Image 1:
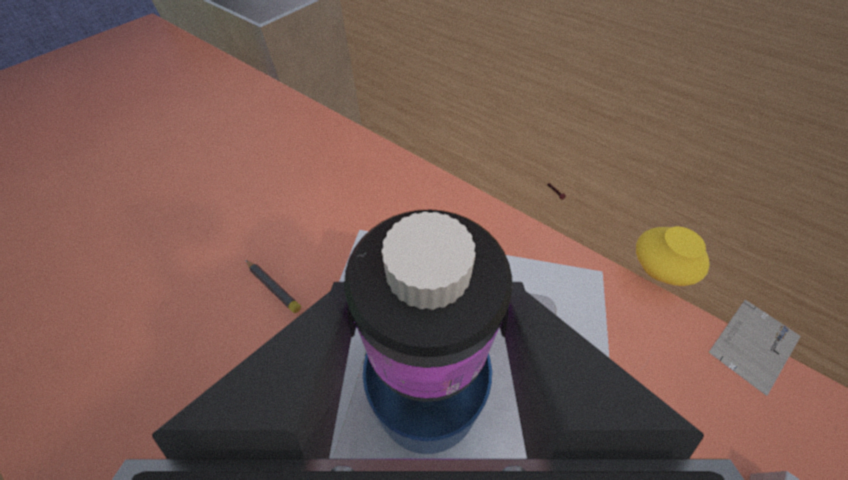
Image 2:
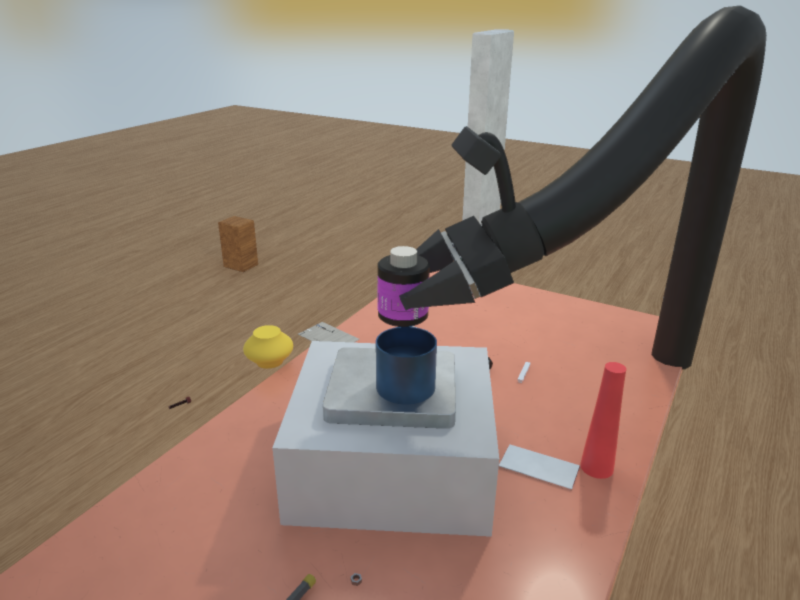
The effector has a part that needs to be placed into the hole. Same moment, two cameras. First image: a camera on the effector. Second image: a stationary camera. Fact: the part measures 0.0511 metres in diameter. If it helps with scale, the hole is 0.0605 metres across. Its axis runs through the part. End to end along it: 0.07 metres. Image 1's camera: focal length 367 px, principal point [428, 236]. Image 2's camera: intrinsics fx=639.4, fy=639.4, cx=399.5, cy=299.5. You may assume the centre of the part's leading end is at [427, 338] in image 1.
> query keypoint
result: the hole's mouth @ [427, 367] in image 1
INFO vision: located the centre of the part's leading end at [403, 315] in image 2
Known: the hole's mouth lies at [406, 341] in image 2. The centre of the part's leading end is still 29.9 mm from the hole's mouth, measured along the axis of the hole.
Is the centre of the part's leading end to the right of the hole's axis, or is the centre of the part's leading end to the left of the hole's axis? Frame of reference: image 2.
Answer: Left

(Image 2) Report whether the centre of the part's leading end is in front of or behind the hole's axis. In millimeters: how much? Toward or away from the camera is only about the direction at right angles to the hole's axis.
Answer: In front, 1 mm

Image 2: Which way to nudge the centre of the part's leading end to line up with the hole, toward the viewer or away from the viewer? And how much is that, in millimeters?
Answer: Away, 1 mm

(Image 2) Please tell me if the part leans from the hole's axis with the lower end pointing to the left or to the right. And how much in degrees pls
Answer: 0°

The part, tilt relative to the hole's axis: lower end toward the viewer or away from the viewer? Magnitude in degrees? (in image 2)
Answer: 0°
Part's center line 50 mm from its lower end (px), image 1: [428, 283]
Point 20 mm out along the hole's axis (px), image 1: [427, 354]
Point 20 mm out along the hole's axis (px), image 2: [406, 324]
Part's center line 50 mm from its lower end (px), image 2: [403, 270]
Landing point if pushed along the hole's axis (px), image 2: [402, 341]
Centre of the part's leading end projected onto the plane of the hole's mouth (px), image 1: [427, 360]

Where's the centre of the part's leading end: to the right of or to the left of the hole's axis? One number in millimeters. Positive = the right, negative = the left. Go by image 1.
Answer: 0
